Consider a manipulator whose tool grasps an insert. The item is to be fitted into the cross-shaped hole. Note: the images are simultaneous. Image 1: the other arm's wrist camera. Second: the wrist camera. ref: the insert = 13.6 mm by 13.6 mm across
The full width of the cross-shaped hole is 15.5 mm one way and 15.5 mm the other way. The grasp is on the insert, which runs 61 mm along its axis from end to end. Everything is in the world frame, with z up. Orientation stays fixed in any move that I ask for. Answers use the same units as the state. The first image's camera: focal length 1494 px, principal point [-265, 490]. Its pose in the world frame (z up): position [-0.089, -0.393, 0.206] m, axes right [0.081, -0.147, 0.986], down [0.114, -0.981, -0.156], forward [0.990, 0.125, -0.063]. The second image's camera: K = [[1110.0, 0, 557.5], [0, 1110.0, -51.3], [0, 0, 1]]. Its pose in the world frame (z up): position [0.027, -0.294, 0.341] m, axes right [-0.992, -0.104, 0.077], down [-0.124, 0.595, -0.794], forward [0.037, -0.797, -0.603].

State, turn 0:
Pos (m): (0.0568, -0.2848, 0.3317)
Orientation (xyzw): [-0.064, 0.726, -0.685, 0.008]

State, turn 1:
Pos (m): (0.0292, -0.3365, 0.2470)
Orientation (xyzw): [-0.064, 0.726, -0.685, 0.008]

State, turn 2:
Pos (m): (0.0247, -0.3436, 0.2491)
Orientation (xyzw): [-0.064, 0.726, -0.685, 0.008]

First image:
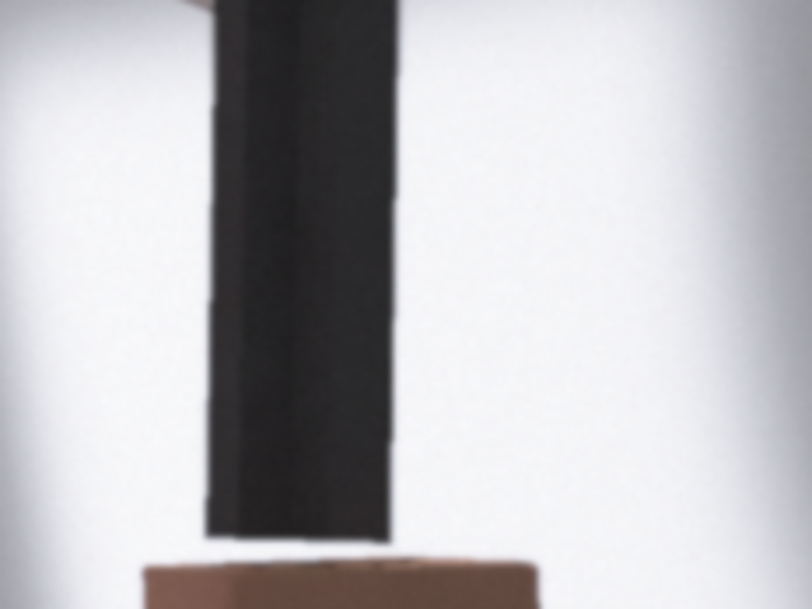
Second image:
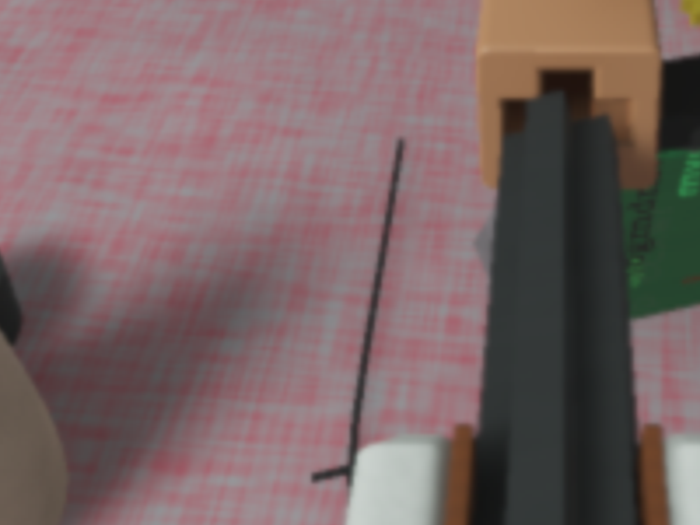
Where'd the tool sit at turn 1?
(0.0292, -0.3365, 0.2470)
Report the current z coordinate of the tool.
0.2491
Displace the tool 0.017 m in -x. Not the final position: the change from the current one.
(-0.0170, 0.0000, 0.0000)
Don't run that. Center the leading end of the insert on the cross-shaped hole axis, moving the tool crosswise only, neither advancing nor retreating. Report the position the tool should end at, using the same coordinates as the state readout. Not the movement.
(0.0237, -0.3439, 0.2506)
